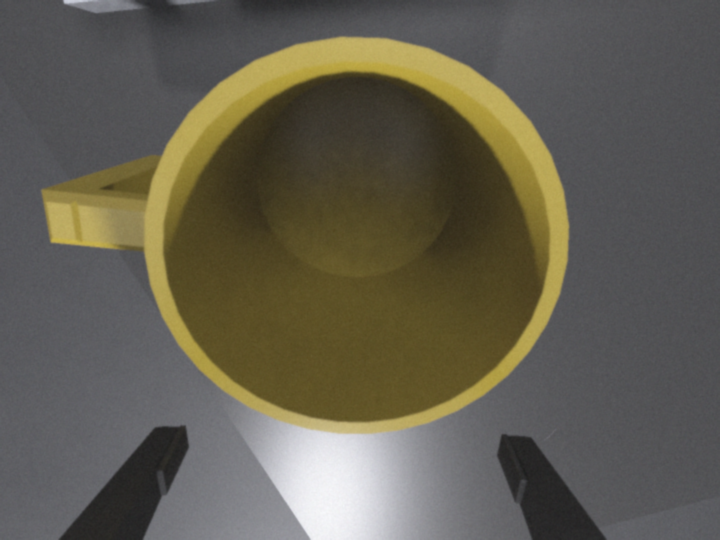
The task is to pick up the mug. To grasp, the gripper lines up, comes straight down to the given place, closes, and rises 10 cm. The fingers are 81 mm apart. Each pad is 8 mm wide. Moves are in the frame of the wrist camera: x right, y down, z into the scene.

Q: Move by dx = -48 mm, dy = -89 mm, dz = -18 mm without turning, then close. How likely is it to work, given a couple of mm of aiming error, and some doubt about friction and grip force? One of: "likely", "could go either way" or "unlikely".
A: unlikely
